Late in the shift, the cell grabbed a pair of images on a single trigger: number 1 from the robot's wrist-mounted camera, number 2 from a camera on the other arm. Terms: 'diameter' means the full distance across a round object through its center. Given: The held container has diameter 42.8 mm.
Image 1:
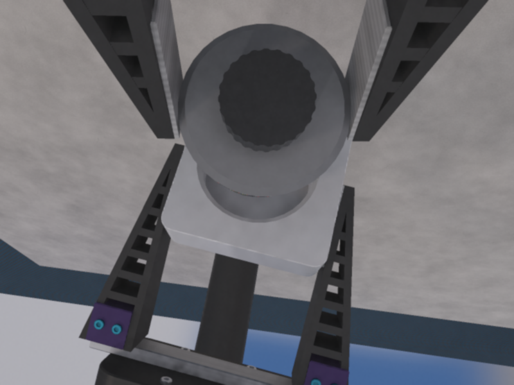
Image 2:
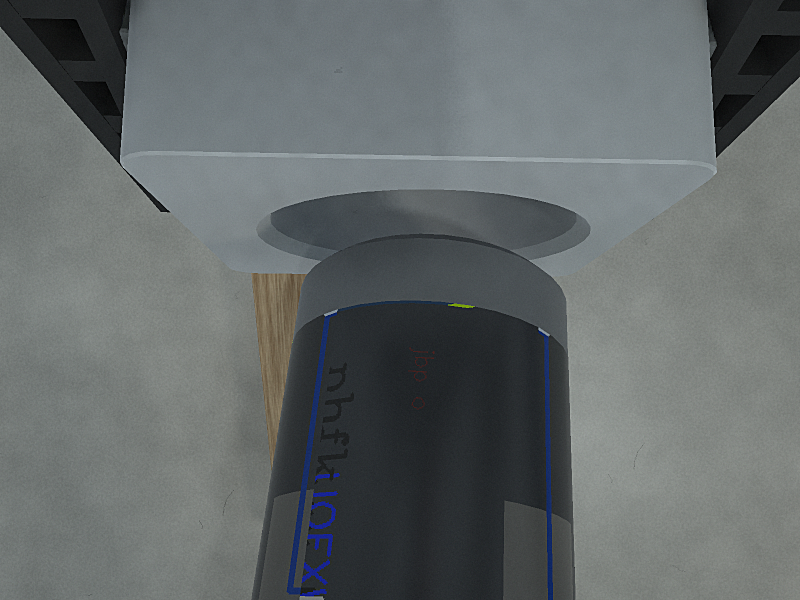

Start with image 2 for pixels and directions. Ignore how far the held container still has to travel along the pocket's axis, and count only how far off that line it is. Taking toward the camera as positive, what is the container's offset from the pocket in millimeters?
-4.2 mm
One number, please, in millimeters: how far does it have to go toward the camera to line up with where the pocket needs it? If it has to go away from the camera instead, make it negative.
+4.2 mm
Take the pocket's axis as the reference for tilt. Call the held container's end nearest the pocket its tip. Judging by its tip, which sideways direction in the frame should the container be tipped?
Left
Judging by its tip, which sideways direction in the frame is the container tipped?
Right
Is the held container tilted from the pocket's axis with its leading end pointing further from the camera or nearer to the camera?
further
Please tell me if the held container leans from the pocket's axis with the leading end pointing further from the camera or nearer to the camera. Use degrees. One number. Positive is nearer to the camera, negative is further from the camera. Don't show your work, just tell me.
-19
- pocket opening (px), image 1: x=258, y=163
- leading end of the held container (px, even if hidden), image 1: x=257, y=144
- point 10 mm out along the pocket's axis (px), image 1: x=259, y=153
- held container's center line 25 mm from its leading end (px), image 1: x=258, y=136
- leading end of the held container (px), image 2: x=432, y=297
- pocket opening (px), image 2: x=422, y=238
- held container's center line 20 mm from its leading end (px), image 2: x=425, y=414
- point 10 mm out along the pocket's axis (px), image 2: x=422, y=299
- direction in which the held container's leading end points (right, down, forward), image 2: [0.08, -0.89, 0.45]
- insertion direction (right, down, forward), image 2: [0.01, -0.99, 0.15]
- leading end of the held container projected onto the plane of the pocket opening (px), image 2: x=432, y=244
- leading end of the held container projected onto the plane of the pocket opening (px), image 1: x=256, y=153
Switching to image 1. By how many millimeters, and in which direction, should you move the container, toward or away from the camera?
4.4 mm toward the camera
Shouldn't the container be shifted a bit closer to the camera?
Yes
